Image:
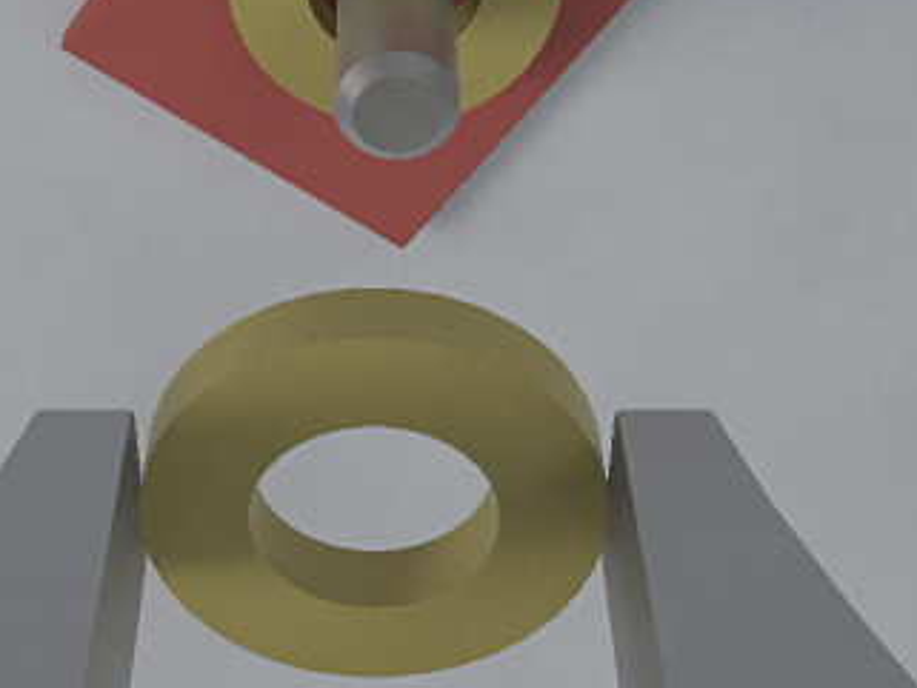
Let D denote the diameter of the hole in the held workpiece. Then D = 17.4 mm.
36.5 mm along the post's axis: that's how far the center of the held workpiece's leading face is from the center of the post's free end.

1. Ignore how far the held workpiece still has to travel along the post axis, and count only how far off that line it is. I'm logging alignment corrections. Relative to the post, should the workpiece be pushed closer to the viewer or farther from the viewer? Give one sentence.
It should be pushed closer to the viewer.

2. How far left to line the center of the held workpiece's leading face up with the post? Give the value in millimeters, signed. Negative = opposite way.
-2.1

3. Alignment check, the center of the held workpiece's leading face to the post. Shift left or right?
Right

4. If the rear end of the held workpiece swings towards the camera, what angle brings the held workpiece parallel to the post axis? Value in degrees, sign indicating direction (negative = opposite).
0

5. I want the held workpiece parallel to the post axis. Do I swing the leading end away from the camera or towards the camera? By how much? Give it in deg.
0 degrees

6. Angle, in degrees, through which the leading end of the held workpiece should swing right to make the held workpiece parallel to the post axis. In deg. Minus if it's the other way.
0

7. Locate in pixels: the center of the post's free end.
(397, 115)

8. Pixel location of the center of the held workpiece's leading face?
(373, 465)

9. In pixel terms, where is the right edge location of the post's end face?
(443, 115)

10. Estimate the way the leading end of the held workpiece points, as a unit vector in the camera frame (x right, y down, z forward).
[0.02, -0.59, 0.81]

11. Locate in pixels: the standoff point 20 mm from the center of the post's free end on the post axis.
(400, 252)

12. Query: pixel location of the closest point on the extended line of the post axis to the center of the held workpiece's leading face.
(403, 391)

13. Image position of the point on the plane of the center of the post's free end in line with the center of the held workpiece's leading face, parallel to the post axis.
(373, 182)
